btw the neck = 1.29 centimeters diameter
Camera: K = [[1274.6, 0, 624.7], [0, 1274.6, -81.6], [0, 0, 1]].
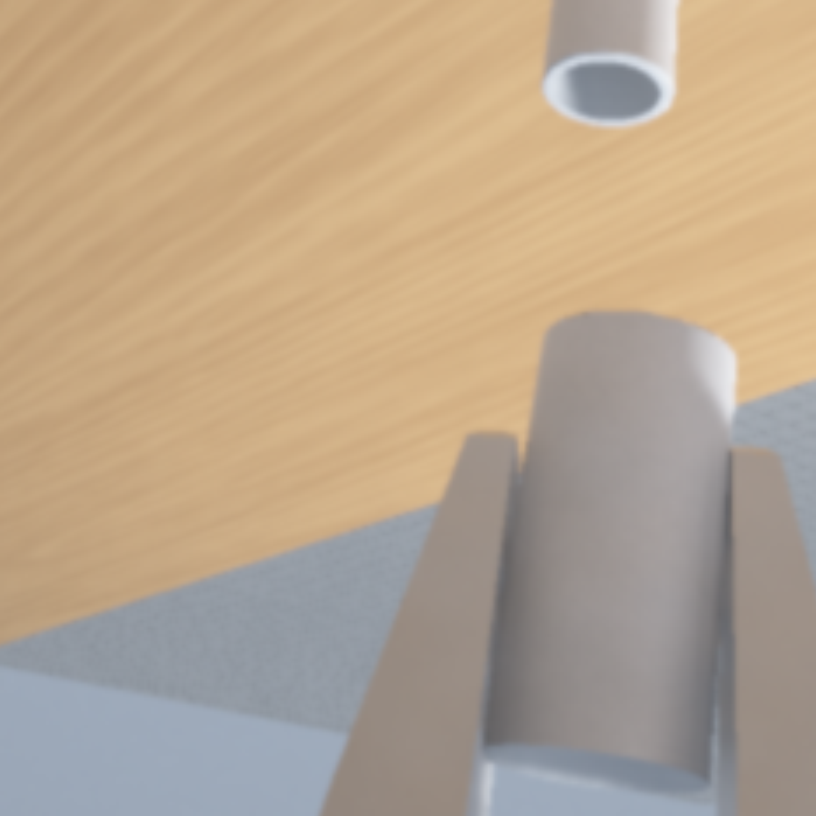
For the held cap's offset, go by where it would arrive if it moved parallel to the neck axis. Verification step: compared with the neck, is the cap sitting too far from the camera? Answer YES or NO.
YES

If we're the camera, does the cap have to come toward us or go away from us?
toward us

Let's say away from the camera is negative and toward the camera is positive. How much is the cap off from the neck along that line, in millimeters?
-3.9 mm

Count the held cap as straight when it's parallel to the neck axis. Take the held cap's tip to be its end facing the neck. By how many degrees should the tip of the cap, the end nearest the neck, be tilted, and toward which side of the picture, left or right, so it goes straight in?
3° to the left

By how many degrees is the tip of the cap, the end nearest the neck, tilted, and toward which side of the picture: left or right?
3° to the right

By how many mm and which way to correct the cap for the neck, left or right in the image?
4.4 mm left

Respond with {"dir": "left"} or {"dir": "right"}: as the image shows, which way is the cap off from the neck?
{"dir": "right"}

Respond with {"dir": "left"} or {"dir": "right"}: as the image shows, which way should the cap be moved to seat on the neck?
{"dir": "left"}
